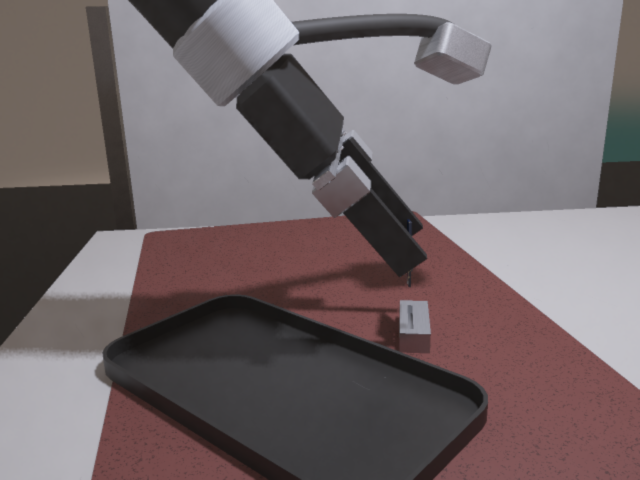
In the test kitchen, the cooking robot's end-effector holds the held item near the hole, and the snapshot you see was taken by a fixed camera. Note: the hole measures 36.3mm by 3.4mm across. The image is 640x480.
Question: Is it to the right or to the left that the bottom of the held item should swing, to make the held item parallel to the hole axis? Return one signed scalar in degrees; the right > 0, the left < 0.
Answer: -1

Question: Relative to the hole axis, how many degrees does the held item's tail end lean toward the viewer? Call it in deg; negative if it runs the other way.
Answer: -14

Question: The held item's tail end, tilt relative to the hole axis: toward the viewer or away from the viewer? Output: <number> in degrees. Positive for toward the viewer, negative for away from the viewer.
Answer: -14
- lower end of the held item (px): [408, 283]
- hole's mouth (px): [410, 316]
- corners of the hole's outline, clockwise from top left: [407, 305], [412, 305], [413, 328], [408, 328]
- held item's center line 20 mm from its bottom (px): [408, 253]
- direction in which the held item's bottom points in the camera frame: [0.00, 1.00, 0.10]
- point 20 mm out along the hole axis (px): [411, 289]
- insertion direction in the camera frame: [0.03, 0.94, 0.33]
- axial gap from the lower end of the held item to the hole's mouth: 2.48 cm
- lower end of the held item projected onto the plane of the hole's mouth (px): [407, 316]
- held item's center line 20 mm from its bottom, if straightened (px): [409, 255]
